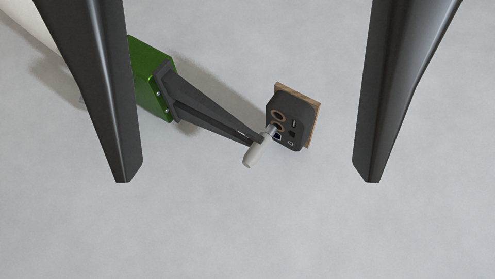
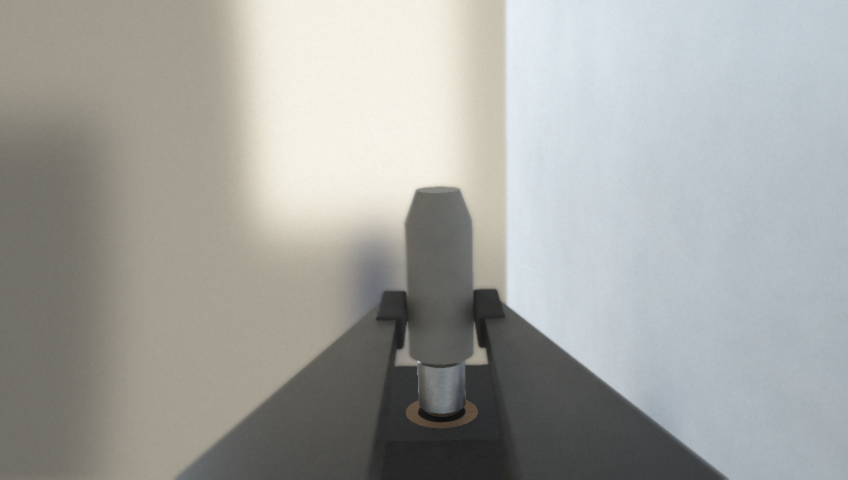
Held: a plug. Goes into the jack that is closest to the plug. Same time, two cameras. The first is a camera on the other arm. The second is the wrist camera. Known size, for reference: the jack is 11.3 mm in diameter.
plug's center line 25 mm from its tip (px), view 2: (440, 305)
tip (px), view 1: (273, 126)
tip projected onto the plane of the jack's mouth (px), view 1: (274, 124)
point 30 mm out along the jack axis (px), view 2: (439, 288)
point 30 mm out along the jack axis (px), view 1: (261, 148)
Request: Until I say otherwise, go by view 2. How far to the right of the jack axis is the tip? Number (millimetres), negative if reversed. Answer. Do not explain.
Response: 0.1
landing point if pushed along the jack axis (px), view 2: (442, 417)
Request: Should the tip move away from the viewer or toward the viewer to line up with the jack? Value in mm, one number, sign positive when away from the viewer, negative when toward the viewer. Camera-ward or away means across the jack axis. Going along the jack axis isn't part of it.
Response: 3.2
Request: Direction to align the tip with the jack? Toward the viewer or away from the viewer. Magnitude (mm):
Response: away, 3.2 mm
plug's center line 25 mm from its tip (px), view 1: (260, 144)
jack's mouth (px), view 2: (441, 411)
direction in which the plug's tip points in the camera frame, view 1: [0.55, -0.75, 0.36]
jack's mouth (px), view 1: (277, 126)
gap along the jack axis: 2.1 mm
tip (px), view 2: (442, 409)
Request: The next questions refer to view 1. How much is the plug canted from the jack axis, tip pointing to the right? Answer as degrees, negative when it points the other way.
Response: 0
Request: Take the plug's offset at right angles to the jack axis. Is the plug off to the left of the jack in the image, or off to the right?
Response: It's off to the left.
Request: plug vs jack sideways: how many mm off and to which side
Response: 3.1 mm, left
